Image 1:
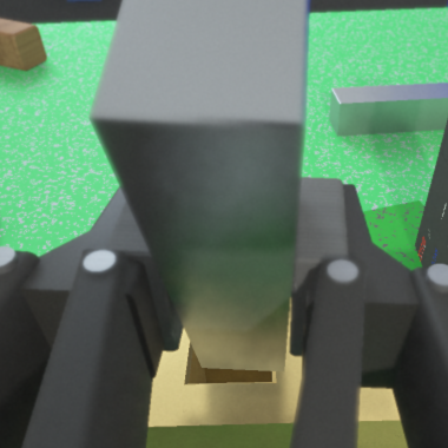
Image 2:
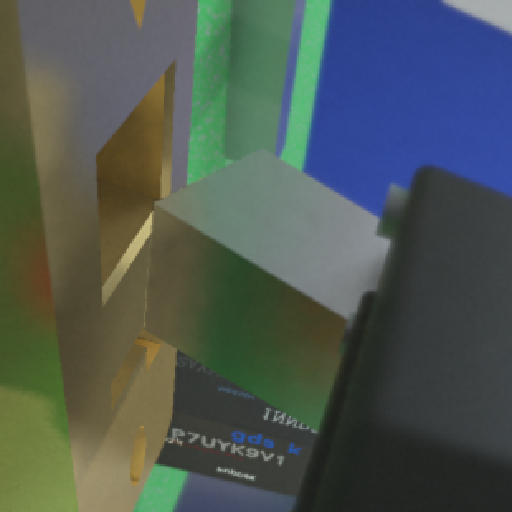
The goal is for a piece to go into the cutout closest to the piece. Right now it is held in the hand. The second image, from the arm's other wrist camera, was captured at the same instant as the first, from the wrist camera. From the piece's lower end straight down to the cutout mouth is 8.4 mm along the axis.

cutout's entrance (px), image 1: [232, 347]
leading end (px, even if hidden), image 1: [246, 331]
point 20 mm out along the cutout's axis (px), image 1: [228, 297]
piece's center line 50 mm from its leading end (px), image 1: [233, 233]
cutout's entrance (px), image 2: [139, 183]
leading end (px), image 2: [201, 236]
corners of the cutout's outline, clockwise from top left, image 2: [173, 68], [167, 201], [106, 296], [100, 158]
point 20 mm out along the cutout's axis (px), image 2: [295, 236]
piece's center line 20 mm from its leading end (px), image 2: [328, 312]
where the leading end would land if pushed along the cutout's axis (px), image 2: [135, 214]
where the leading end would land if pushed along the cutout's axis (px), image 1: [247, 350]
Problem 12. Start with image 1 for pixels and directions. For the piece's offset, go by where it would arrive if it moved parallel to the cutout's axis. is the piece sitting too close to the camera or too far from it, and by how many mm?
too close to the camera, 1.7 mm
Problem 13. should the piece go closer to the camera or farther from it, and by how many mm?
farther from the camera, 1.7 mm
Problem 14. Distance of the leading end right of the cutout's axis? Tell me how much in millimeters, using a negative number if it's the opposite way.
4.1
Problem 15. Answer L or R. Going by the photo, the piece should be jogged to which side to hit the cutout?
L
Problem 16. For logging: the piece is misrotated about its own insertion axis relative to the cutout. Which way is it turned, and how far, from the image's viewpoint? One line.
clockwise 4.0 degrees
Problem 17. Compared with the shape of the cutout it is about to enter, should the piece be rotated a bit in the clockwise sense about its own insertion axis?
No
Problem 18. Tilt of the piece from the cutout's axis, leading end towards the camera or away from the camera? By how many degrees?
away, 19.5°
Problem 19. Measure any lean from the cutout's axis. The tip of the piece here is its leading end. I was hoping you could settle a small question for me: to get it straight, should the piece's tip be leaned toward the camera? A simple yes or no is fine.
Yes
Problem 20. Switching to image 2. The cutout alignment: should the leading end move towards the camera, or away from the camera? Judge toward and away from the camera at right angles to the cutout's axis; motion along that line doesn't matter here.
towards
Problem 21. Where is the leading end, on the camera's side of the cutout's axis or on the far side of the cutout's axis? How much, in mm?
far side, 1.8 mm
